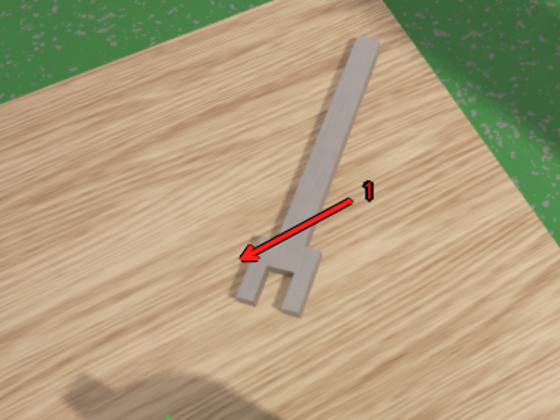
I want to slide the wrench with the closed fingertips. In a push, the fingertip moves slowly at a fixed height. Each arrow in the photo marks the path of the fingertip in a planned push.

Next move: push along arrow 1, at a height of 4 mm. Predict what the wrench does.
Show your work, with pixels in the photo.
The push goes from (349, 201) to (243, 258).
In the photo, it goes mostly left.
The center of mass is at (320, 171).
The push's line passes below the center of mass.
Pushing left, below the center of mass, turns it clockwise.
Answer: It slides, and turns clockwise by about 20° (seen from above).
